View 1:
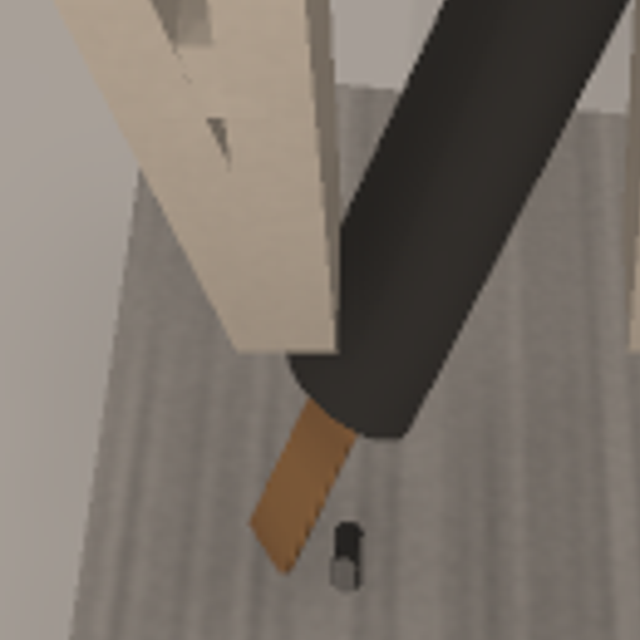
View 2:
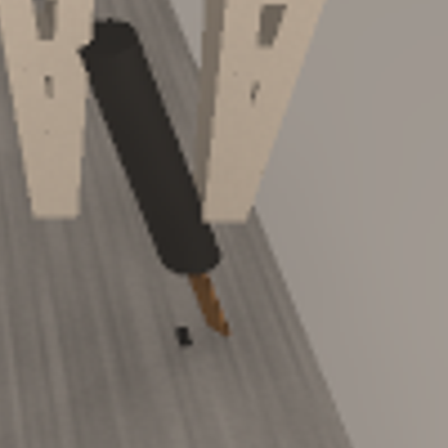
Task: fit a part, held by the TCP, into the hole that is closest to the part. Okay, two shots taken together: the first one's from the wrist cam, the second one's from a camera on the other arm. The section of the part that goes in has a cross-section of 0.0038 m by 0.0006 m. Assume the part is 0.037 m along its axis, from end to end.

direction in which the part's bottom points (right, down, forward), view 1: [-0.40, 0.74, 0.54]
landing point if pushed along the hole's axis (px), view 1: (268, 551)
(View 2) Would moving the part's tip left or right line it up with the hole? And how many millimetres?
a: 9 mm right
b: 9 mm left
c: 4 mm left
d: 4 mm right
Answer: c
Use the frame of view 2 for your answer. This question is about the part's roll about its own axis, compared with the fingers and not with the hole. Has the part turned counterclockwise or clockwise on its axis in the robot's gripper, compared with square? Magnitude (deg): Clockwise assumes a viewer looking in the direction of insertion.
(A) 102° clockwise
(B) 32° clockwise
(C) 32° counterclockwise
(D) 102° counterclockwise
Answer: C
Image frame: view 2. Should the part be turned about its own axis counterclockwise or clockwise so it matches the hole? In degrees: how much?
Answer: clockwise, 29°
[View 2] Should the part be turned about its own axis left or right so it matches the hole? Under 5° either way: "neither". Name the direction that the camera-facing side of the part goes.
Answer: left
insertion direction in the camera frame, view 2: [0.08, 0.92, 0.39]
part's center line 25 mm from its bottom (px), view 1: (483, 107)
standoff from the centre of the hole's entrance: 0 mm
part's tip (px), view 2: (219, 330)
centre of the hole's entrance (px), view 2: (183, 336)
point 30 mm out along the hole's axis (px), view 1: (423, 35)
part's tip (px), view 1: (268, 548)
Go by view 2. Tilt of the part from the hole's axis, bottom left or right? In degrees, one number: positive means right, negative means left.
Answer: 15
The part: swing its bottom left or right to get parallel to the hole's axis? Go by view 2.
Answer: left
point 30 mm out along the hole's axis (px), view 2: (168, 62)
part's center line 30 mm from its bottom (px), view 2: (128, 97)
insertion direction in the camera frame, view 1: [-0.14, 0.68, 0.72]
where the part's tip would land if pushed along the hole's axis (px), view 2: (219, 332)
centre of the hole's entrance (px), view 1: (347, 556)
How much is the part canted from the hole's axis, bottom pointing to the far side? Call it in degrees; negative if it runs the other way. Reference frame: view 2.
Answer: 12
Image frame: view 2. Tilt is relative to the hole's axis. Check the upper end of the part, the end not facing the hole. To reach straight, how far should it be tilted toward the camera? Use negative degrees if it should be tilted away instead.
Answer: -12°
